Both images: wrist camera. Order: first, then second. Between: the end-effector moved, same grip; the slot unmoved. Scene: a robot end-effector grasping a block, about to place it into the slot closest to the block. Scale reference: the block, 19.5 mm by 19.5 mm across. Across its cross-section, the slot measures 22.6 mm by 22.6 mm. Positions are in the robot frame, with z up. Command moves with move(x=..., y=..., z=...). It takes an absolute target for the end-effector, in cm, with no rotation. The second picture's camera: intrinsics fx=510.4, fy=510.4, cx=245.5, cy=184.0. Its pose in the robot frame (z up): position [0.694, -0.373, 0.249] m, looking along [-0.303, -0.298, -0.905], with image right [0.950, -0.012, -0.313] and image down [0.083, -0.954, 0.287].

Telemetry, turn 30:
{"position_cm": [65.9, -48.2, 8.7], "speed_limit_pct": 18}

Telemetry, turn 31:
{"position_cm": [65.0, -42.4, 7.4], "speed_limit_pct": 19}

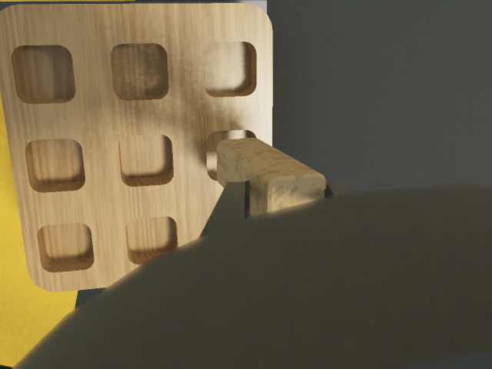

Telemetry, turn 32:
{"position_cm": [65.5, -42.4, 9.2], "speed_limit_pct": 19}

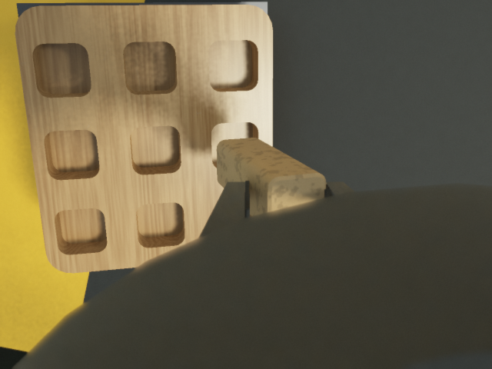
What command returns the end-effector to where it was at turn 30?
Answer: move(x=65.9, y=-48.2, z=8.7)
